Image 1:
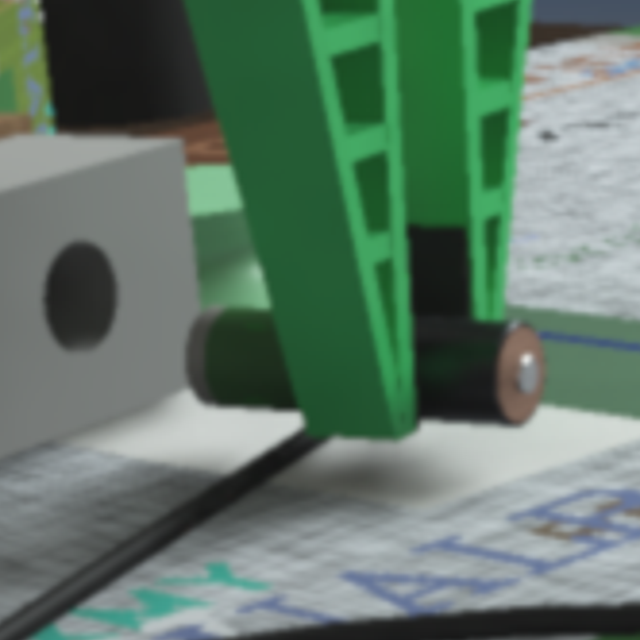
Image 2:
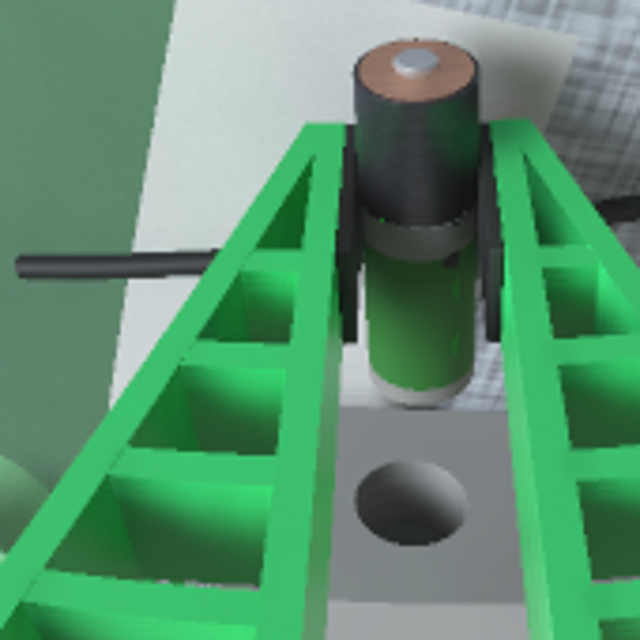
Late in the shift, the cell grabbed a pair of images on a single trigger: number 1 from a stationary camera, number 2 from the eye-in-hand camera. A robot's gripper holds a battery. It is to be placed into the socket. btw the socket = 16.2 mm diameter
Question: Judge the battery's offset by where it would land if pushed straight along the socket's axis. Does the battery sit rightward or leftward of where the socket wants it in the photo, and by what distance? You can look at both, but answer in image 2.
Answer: Leftward, 0.9 mm
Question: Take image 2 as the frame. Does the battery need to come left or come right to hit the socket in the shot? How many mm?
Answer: Right, 0.9 mm
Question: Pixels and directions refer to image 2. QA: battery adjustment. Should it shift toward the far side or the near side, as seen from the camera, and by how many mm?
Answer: Near side, 7.2 mm
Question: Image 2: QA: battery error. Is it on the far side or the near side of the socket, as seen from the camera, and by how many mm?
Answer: Far side, 7.2 mm
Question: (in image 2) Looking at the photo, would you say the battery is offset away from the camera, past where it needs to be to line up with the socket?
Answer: Yes
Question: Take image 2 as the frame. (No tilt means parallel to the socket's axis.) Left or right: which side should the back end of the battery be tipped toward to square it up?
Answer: Right
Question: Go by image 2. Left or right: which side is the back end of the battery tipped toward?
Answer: Left
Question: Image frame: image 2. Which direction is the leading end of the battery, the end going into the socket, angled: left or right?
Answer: right
